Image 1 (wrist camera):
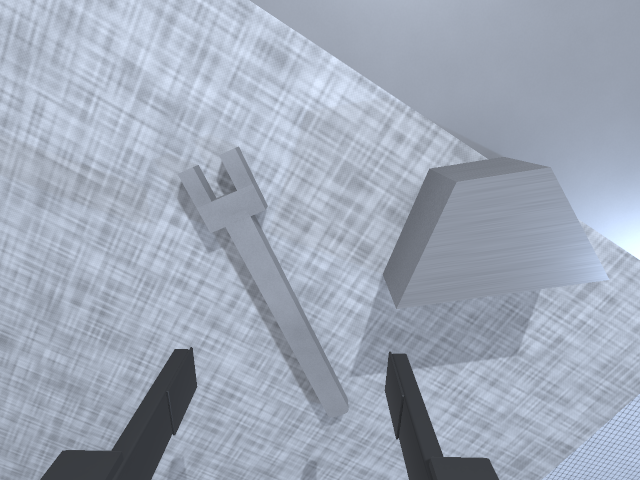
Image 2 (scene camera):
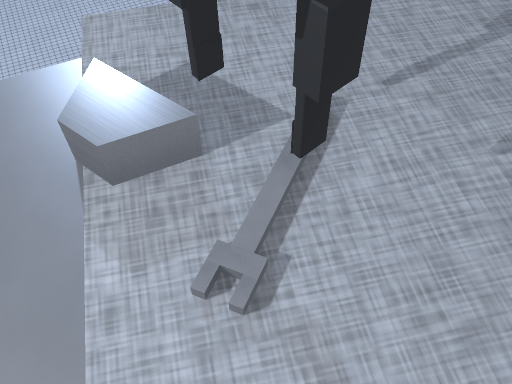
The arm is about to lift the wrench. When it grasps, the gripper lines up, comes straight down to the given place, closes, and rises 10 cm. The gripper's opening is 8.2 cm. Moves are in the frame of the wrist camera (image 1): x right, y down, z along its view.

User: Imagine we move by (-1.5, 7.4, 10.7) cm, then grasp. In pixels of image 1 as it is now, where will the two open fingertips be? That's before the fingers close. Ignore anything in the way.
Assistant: (227, 414) and (338, 416)

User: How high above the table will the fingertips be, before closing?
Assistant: 0.3 cm

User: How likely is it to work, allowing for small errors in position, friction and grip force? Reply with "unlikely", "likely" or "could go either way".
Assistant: unlikely

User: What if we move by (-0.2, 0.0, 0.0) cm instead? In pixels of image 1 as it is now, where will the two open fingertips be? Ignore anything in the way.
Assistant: (191, 367) and (382, 371)
